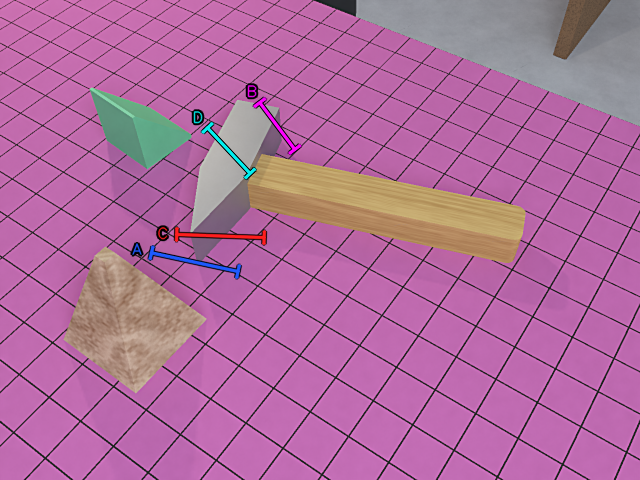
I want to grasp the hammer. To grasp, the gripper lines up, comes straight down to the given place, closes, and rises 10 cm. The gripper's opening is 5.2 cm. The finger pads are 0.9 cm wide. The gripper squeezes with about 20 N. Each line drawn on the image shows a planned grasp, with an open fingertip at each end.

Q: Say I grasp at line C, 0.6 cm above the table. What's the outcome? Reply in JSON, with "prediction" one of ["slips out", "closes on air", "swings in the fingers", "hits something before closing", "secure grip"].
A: {"prediction": "swings in the fingers"}
